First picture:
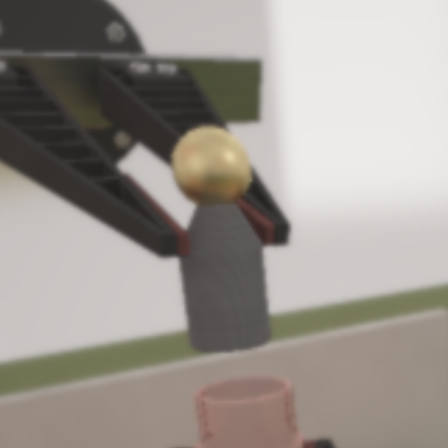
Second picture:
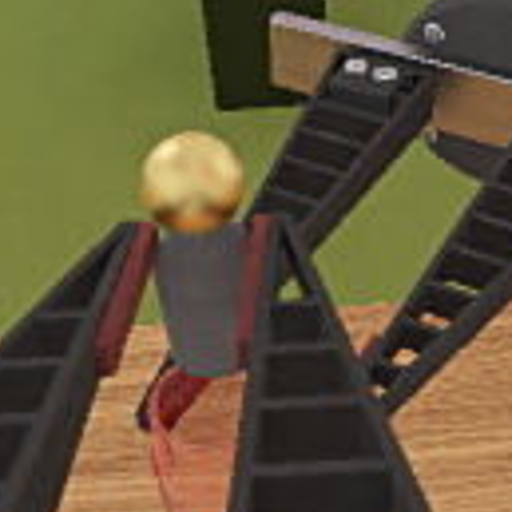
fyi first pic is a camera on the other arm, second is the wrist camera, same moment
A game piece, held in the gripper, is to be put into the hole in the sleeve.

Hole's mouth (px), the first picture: [243, 388]
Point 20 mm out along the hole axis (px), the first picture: [232, 291]
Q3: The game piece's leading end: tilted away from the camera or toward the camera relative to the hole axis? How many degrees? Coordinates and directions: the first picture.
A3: 1° away
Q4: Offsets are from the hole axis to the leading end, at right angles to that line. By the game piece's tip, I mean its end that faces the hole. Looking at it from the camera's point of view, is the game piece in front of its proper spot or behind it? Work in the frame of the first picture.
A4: front
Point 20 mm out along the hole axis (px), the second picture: [193, 317]
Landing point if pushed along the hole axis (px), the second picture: [228, 382]
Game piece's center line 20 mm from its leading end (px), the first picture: [219, 239]
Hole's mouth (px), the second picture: [209, 399]
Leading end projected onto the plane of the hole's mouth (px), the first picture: [237, 394]
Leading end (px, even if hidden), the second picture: [220, 341]
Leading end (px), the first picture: [231, 344]
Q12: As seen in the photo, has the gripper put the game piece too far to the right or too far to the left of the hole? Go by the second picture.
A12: It has put it too far to the right.
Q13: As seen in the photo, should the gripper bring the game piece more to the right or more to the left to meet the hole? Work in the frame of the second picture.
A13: It should bring it more to the left.
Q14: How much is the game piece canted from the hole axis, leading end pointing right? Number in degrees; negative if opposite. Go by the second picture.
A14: 0
